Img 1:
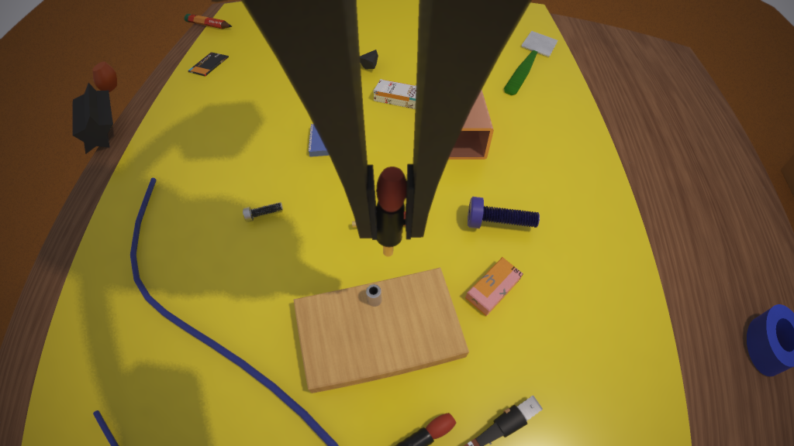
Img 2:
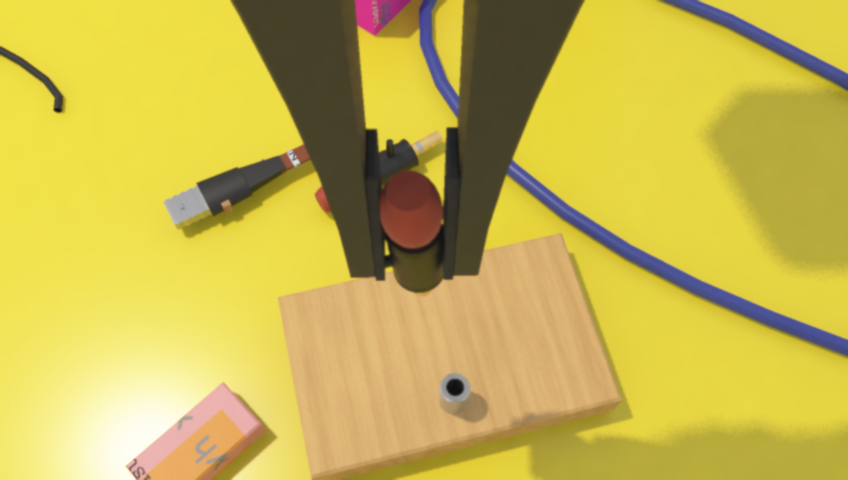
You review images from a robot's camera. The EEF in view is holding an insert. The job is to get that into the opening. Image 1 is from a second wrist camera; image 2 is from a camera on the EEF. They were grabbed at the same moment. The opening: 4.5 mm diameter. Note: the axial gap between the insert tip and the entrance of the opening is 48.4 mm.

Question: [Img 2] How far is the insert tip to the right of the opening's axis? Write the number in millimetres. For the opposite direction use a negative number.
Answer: -8

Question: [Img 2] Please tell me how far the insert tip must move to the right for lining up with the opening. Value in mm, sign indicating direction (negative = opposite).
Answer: 8

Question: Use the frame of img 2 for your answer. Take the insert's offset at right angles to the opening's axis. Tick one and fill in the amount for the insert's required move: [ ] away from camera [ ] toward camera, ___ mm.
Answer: Toward camera, 5 mm

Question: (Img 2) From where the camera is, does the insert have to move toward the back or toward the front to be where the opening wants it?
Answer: front

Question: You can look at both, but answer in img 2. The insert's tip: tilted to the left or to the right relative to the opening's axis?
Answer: Right

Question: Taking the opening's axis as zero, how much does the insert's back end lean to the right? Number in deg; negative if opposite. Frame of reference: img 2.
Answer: -2

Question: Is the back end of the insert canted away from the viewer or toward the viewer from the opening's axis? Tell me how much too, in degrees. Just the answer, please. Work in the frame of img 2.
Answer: Toward, 4°

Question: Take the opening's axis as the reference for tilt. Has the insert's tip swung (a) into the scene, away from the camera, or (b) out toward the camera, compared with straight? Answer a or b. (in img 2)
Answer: a
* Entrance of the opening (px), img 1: [373, 290]
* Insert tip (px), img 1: [388, 252]
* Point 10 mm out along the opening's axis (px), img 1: [372, 281]
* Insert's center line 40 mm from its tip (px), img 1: [392, 180]
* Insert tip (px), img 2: [422, 287]
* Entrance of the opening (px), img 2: [455, 387]
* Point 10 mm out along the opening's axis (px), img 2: [456, 375]
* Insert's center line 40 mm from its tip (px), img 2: [409, 198]
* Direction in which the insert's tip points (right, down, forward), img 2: [0.04, 0.37, 0.93]
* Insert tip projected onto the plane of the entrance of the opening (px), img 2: [421, 363]
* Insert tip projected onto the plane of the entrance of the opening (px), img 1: [389, 302]

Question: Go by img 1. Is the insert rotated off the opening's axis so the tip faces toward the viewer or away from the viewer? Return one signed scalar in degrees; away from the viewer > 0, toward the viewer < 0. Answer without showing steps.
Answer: -3

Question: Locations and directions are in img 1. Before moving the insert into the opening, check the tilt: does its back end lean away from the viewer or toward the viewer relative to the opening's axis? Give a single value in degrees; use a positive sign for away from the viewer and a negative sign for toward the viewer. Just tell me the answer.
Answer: 3

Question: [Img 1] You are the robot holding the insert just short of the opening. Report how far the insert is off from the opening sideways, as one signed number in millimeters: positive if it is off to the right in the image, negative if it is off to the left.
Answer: +8 mm

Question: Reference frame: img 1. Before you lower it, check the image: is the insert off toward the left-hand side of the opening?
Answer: No
